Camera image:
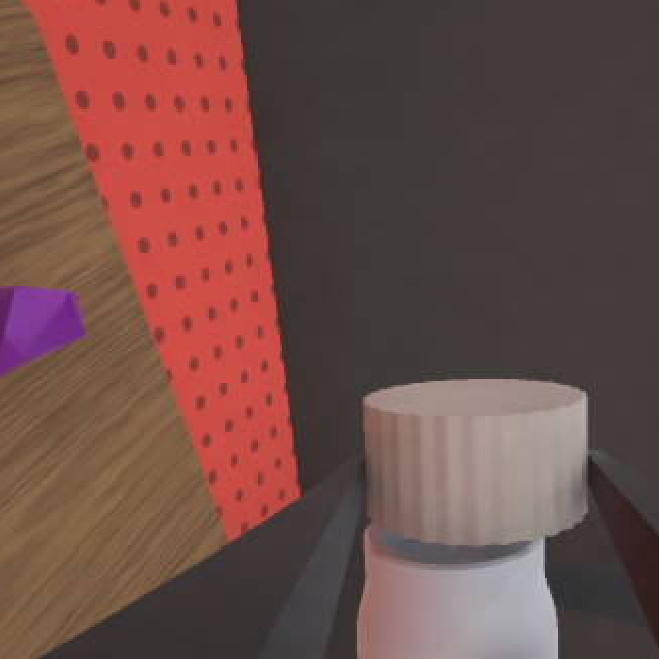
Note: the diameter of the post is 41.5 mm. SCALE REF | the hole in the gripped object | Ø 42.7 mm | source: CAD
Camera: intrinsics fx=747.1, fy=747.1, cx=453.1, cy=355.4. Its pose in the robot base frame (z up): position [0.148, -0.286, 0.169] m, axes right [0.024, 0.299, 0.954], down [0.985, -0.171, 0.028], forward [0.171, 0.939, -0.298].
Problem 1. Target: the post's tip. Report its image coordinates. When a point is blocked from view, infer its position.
[453, 527]

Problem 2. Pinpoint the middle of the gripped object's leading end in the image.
[477, 506]

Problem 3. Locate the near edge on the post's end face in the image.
[453, 564]

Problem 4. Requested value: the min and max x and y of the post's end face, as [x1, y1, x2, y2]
[367, 497, 540, 564]

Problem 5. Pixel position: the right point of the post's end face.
[539, 525]

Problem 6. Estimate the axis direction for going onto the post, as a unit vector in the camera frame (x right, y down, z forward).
[0.03, 0.99, 0.16]

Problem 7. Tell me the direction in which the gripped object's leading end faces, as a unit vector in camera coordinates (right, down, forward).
[0.03, 0.99, 0.11]

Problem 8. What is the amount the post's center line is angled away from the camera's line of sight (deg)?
68.1°

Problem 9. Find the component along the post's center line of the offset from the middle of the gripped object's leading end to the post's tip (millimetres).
7 mm

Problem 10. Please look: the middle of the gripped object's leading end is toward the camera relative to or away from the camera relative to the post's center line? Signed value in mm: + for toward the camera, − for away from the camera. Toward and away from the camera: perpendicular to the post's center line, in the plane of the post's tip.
5

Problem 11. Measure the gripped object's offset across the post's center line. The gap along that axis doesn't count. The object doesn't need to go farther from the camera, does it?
Yes, it does.

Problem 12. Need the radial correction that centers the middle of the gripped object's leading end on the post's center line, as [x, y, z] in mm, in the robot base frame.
[0.1, 3.0, -6.6]

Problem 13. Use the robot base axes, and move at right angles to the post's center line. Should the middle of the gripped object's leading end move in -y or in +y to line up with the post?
+y

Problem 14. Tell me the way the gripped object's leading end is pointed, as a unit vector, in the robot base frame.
[1.00, -0.06, 0.02]

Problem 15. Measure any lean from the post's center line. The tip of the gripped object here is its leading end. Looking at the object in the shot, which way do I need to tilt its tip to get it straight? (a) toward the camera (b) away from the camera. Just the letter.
b

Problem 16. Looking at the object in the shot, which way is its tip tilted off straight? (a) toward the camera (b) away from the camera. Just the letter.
a
